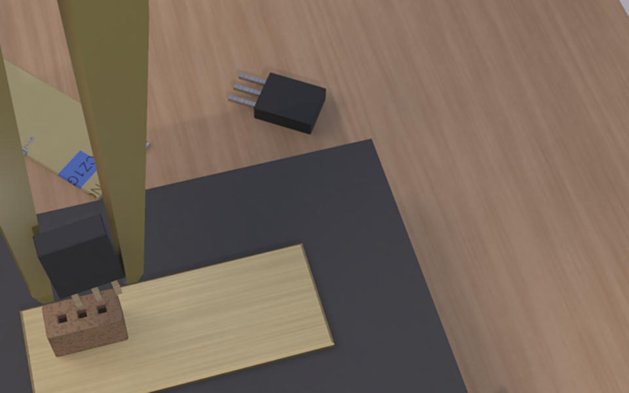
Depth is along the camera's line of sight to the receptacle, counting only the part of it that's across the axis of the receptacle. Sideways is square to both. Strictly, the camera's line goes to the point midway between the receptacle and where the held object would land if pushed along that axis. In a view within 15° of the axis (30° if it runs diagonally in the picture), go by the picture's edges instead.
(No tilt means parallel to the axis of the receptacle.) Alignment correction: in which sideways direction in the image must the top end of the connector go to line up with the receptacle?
Right
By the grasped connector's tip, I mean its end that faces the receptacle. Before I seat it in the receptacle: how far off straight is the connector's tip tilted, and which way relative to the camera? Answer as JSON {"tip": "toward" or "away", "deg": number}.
{"tip": "toward", "deg": 4}
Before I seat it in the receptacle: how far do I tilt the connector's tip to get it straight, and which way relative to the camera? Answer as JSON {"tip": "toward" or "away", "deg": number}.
{"tip": "away", "deg": 4}
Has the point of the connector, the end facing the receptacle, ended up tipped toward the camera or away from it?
Toward the camera
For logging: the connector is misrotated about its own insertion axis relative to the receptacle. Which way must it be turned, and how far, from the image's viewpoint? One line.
clockwise 4 degrees
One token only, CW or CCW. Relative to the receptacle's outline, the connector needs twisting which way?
CW
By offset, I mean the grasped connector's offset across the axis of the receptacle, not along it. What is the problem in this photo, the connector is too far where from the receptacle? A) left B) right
B
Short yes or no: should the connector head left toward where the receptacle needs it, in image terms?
Yes
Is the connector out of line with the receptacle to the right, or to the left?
right
